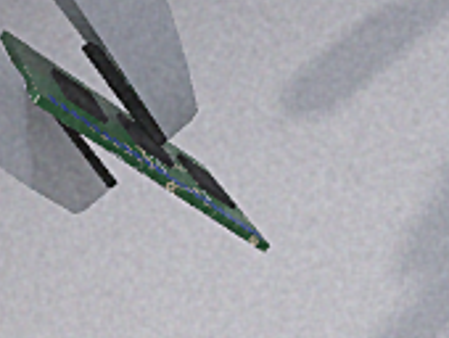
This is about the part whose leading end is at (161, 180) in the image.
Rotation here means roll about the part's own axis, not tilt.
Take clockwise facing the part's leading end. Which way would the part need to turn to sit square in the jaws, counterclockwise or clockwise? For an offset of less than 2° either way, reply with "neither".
clockwise
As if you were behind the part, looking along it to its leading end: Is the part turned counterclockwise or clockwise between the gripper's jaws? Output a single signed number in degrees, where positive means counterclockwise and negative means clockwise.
-18
